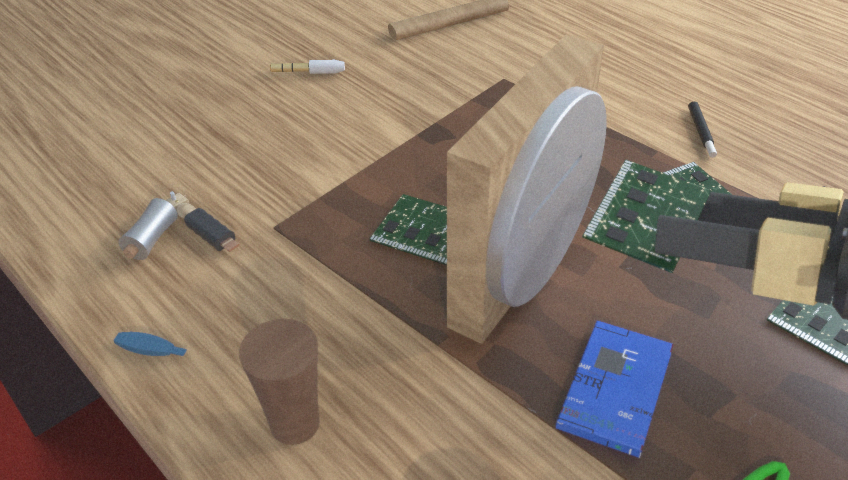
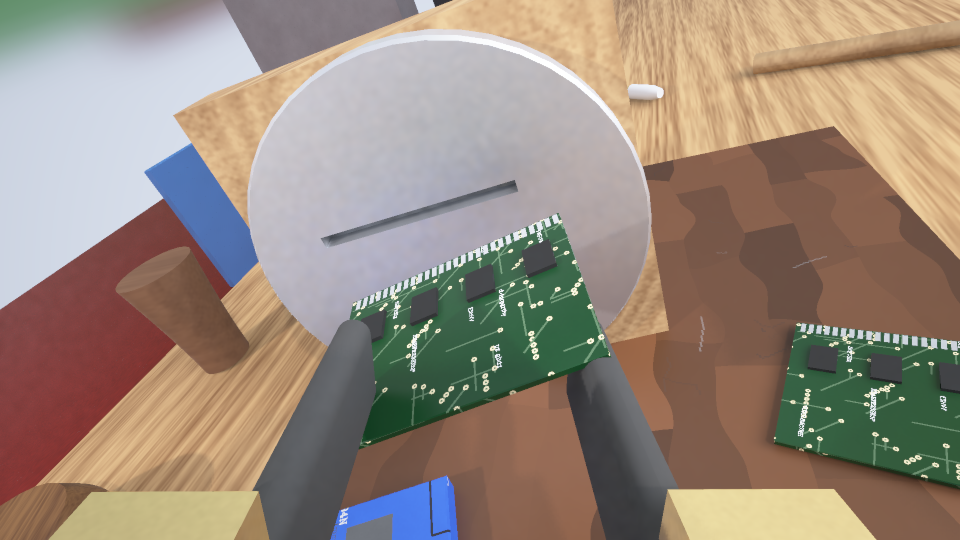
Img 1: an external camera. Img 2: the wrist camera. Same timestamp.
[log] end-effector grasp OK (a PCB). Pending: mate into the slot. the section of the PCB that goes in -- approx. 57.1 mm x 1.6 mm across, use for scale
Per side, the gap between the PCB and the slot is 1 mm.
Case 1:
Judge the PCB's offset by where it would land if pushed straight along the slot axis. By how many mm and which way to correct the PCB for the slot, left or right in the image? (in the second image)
11.7 mm left
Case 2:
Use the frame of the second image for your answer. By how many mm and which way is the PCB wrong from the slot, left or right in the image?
11.7 mm right
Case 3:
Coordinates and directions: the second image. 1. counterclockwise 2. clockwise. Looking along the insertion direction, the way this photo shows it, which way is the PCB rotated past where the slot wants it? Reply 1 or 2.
1
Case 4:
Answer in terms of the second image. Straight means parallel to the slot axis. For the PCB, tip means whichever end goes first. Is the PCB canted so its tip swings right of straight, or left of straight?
Left
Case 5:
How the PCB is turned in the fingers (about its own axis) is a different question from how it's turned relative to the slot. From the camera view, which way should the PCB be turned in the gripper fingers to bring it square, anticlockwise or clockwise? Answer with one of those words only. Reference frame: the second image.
clockwise
